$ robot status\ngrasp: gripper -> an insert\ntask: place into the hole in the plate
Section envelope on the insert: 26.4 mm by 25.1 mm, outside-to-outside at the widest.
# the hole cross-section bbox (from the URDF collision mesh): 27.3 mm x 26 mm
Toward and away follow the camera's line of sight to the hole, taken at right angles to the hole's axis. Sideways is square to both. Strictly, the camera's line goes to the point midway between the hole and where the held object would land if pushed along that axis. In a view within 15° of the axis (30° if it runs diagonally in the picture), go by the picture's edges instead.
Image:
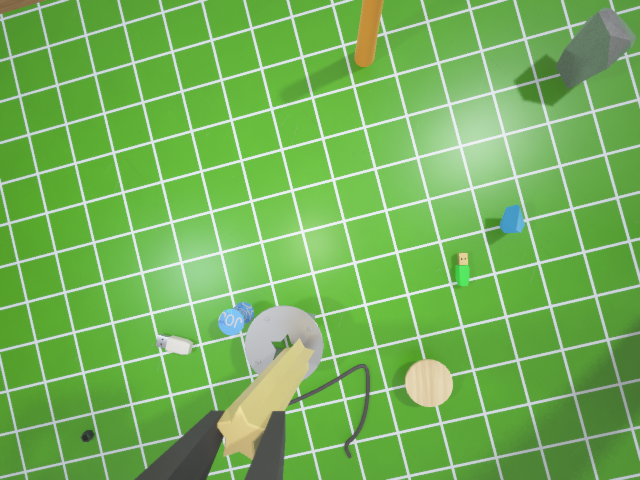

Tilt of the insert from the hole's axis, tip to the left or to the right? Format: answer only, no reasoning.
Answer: right
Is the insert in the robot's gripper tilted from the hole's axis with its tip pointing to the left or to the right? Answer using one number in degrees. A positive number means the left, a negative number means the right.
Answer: -8
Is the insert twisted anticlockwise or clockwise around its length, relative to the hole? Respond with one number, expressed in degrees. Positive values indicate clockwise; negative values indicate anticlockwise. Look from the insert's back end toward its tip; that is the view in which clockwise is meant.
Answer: -11
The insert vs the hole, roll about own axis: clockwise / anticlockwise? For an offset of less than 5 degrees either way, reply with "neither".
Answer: anticlockwise
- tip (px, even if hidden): [299, 354]
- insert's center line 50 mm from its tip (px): [281, 379]
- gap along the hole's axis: 10.7 mm
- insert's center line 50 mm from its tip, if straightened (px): [291, 381]
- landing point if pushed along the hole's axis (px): [301, 349]
